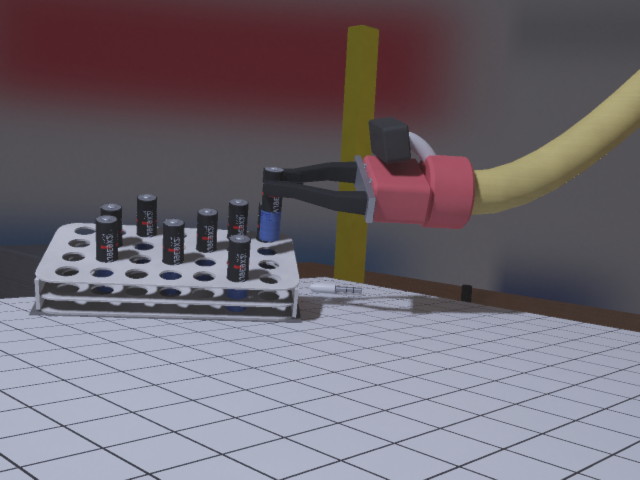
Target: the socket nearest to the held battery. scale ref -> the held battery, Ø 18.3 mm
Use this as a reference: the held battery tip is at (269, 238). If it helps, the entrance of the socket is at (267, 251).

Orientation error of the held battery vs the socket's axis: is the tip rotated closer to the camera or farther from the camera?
closer
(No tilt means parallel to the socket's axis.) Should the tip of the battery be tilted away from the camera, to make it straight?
Yes
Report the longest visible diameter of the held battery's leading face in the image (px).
20 px
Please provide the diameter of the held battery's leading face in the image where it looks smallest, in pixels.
6 px
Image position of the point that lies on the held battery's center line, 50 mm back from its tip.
(273, 185)
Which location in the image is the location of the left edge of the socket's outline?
(257, 250)
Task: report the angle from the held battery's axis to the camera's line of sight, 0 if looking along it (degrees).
72°
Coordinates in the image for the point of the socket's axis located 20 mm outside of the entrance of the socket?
(268, 231)
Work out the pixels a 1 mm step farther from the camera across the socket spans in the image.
0.5
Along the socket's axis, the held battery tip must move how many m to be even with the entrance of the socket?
0.0128 m
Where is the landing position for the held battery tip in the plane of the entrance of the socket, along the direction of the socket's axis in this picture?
(268, 251)
